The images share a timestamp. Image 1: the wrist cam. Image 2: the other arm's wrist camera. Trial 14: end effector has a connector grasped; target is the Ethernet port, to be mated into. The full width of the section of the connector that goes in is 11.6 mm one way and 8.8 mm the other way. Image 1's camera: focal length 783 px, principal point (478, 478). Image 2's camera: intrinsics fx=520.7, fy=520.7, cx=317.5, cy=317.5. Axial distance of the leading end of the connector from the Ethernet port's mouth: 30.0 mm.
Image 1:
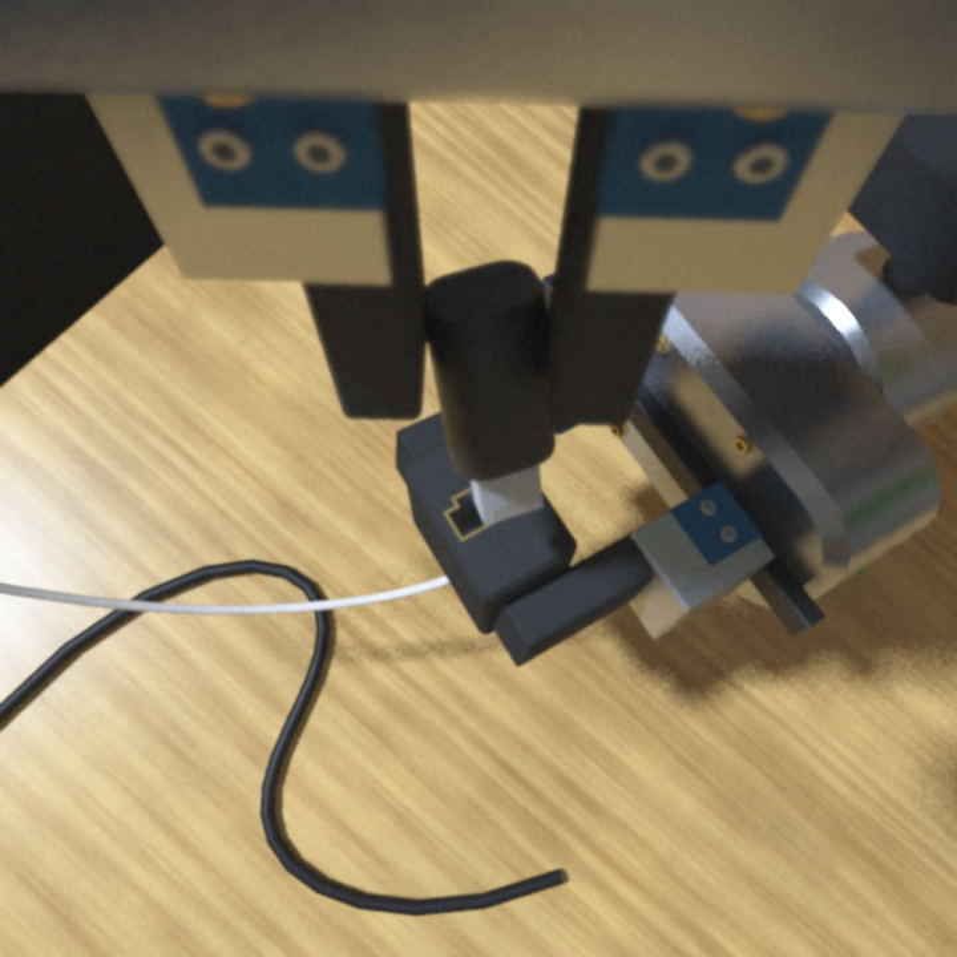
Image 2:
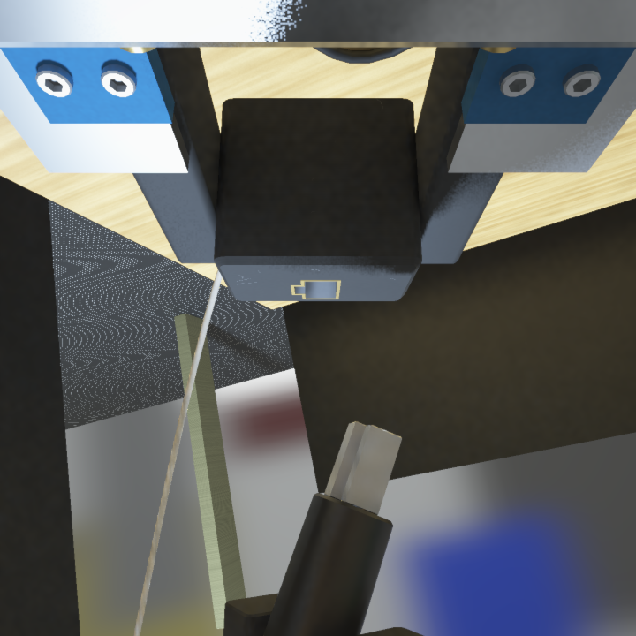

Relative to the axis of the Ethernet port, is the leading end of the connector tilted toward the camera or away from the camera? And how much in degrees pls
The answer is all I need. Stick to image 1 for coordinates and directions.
20° toward
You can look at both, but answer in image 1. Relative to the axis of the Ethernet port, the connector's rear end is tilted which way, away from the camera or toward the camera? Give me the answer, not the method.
away
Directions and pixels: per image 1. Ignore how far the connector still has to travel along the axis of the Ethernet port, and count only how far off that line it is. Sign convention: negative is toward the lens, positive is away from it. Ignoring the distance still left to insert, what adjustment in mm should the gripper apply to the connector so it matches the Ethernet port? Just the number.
9.4
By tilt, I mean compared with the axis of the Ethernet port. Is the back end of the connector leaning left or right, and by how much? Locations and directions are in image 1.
Left, 8°
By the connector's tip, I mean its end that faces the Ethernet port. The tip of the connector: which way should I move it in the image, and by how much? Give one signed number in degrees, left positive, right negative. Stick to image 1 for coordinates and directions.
8°
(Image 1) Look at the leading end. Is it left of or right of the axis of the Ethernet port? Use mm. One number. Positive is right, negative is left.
+6.4
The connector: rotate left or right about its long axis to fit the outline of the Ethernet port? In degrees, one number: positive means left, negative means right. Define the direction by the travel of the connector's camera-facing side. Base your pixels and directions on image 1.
-12
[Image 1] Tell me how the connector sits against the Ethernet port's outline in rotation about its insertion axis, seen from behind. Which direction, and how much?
Clockwise, 12 degrees
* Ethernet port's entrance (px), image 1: (477, 513)
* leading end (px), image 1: (508, 505)
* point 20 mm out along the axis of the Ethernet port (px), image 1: (477, 479)
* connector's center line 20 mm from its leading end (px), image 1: (499, 428)
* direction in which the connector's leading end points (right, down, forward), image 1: [0.11, 0.69, 0.72]
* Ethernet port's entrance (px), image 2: (320, 290)
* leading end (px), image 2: (377, 432)
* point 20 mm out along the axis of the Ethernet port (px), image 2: (320, 382)
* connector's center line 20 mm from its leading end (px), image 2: (343, 532)
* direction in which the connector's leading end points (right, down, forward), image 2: [0.35, -0.88, 0.31]
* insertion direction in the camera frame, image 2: [0.00, -0.97, 0.26]
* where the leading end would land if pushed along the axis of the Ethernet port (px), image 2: (373, 290)
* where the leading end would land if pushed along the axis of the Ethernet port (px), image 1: (502, 553)
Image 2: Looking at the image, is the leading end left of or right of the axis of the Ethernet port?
right
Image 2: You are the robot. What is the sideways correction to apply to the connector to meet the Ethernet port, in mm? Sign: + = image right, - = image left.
-11.3 mm
